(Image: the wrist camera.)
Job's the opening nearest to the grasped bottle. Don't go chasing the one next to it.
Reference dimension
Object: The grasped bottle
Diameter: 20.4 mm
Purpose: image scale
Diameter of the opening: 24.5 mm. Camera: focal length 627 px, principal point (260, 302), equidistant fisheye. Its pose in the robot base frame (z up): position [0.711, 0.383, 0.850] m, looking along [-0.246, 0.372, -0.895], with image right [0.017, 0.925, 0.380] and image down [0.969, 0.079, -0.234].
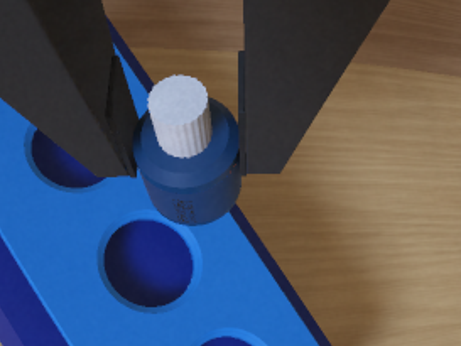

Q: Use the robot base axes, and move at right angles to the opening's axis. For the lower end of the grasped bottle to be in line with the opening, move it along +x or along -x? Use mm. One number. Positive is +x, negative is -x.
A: 7.5
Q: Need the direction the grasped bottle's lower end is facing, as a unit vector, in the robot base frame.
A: [-0.01, 0.37, -0.93]
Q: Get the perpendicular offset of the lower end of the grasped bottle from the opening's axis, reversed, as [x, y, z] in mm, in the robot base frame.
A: [7.5, -2.4, 0.0]
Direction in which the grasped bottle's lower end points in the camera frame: [-0.01, 0.23, 0.97]
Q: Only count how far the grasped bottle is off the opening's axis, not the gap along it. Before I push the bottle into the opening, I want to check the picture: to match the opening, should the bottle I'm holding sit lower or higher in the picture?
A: lower
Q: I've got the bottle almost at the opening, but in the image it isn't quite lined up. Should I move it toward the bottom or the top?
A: bottom
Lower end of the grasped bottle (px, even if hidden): (195, 185)
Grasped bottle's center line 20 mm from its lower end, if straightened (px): (225, 144)
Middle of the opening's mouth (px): (150, 260)
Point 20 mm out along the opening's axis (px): (169, 234)
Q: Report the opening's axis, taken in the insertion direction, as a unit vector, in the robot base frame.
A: [0.00, 0.00, -1.00]
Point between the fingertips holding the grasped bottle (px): (189, 149)
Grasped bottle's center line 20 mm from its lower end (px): (186, 143)
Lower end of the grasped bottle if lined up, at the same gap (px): (183, 215)
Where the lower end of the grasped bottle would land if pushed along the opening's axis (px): (160, 234)
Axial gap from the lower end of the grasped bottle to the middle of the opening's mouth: 32.1 mm
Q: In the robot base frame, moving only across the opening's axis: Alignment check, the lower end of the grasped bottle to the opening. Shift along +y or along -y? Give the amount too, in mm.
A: 2.4 mm -y
